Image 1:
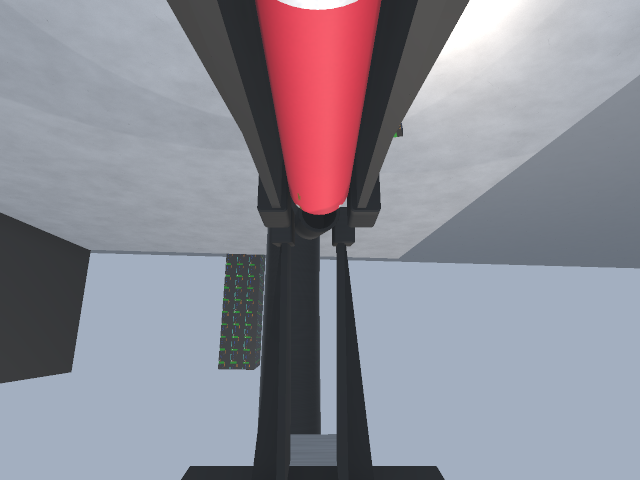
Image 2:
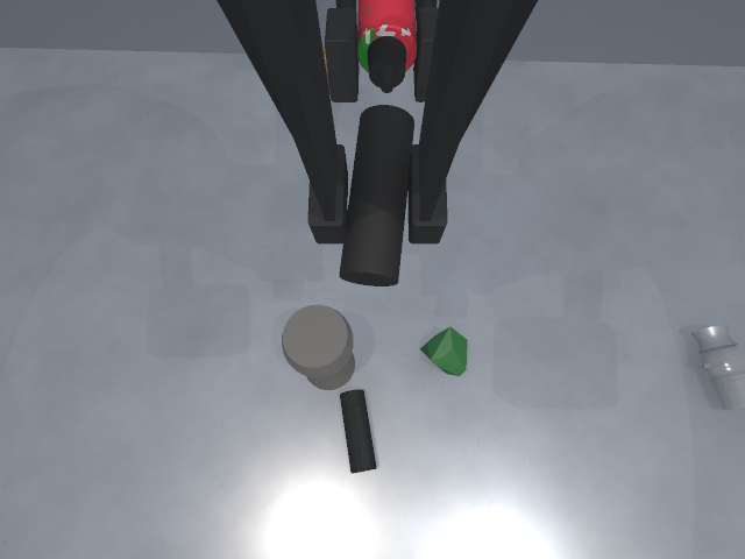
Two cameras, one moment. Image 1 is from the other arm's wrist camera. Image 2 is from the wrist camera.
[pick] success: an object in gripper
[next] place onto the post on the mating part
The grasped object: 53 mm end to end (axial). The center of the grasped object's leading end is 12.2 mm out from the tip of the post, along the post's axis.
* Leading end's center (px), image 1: (319,211)
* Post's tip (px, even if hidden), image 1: (319,205)
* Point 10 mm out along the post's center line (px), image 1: (319,214)
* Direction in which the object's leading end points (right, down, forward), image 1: [0.11, -0.05, -0.99]
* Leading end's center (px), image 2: (387,120)
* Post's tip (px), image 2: (387,88)
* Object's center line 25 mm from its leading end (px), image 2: (378,193)
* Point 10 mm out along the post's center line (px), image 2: (387,110)
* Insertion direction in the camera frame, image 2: [0.01, -0.90, 0.44]
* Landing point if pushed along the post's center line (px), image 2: (387,93)
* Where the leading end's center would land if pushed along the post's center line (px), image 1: (319,200)
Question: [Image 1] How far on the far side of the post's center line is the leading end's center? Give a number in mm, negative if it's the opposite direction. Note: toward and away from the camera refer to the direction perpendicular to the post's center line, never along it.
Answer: 2
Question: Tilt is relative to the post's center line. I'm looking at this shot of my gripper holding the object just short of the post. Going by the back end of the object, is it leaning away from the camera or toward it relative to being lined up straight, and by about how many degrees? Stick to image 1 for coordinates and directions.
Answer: Away from the camera, 13.7°
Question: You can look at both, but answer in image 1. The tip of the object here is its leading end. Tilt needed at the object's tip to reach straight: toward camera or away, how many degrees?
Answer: Away, 13.7°
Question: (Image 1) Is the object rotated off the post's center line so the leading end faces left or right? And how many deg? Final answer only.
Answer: 6.1 degrees right
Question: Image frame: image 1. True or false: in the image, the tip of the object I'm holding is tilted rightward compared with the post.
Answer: True
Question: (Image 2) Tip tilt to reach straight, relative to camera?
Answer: 13.6° away from the camera.
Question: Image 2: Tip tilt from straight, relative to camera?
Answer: 13.6° toward the camera.
